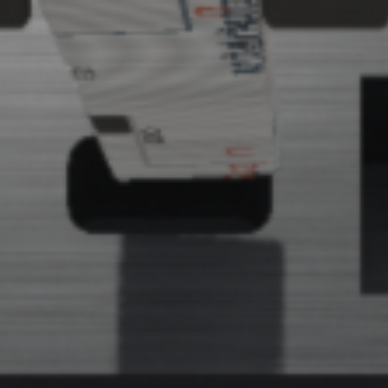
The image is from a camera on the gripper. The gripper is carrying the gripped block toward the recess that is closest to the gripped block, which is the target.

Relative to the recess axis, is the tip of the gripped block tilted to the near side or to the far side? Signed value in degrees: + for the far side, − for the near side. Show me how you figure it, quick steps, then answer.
If it were straight, the gripped block would be seen about 20° from end-on
It's seen about 15° from end-on
Its tail end leans 20 - 15 = 5° to the near side, so its tip points to the far side
Answer: 5

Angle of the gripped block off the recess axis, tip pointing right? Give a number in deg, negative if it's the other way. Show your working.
Tip at (196, 147)
30 mm back along its center line: (174, 65)
If it were straight, that would be at (204, 33)
The difference has a component of 28.0 px left
At about 10.66 px/mm, that's 28.0 / 10.66 = 2.6 mm
Its tail end leans asin(2.6 / 30) = 5° that way, so its tip points right
Answer: 5
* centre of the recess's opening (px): (169, 184)
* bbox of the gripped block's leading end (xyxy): [113, 114, 281, 179]
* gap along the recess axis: 11.4 mm
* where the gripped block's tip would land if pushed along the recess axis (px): (194, 183)
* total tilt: 8°
